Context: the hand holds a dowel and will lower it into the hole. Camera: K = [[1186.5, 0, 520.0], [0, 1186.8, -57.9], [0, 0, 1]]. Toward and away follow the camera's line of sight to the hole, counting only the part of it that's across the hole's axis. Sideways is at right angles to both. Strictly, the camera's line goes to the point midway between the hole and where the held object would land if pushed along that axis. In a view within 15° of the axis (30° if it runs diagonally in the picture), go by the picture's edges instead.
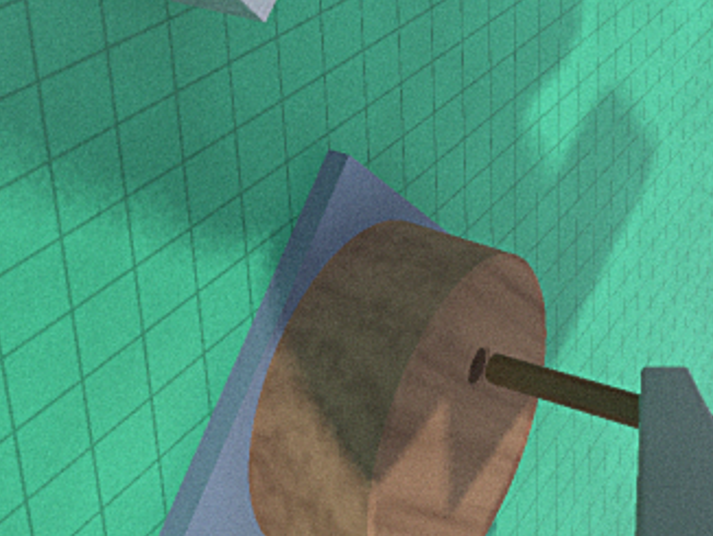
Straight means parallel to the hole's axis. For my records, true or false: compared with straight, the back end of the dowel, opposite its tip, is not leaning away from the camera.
True
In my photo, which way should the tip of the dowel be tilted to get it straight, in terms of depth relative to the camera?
Toward the camera
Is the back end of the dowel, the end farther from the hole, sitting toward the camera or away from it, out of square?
Toward the camera
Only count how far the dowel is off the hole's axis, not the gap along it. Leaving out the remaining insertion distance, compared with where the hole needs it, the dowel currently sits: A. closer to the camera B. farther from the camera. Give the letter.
A
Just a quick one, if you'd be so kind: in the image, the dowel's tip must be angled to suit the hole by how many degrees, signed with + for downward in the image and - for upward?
-2°
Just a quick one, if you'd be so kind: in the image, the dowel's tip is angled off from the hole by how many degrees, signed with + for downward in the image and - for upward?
+2°
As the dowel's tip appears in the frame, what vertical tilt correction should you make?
Tip tilted up
